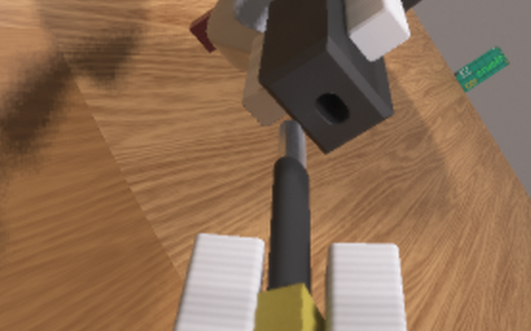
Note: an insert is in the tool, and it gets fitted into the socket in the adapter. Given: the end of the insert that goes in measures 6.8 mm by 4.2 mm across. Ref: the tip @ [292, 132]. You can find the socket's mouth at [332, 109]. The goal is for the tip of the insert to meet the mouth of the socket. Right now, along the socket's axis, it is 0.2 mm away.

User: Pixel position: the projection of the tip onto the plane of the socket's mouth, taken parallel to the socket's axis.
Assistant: [292, 131]

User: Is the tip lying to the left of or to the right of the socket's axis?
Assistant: left

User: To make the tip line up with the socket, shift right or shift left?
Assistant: right

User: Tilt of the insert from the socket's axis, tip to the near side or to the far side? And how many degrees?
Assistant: 0 degrees

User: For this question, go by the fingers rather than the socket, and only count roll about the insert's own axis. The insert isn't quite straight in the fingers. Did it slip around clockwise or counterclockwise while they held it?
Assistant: It slipped around counterclockwise, 23 degrees.

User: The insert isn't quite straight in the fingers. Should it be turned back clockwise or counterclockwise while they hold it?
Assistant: It should be turned back clockwise, 23 degrees.

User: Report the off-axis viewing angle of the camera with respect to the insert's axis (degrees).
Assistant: 35 degrees

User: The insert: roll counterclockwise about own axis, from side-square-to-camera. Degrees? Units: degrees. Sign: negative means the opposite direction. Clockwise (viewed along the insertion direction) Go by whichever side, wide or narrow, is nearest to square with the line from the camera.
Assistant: 22

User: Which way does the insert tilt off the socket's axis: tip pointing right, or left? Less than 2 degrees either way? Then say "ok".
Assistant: ok

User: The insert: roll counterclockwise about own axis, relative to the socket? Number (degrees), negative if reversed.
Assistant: -16

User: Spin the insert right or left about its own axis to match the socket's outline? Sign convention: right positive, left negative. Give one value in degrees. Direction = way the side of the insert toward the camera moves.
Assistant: -16

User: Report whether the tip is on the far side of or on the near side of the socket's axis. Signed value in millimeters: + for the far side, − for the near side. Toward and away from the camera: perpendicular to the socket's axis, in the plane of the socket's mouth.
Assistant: 5.5

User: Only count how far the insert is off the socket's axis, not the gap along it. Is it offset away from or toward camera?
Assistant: Away
